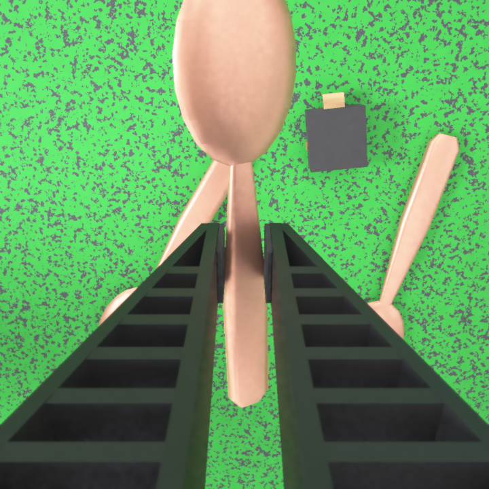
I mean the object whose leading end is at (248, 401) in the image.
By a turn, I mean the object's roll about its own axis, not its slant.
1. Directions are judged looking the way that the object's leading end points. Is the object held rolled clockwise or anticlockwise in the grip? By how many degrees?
anticlockwise, 24°

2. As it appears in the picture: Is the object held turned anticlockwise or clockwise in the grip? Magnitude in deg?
anticlockwise, 24°
